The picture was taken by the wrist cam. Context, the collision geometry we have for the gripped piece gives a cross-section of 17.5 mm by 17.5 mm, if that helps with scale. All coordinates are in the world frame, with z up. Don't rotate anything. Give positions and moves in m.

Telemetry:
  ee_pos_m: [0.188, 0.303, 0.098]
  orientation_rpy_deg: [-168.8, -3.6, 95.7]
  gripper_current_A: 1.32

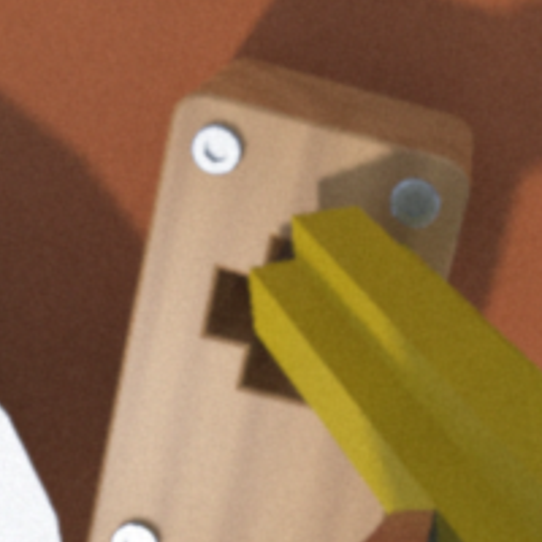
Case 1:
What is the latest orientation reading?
[-168.8, -3.6, 95.7]
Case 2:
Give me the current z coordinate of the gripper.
0.098
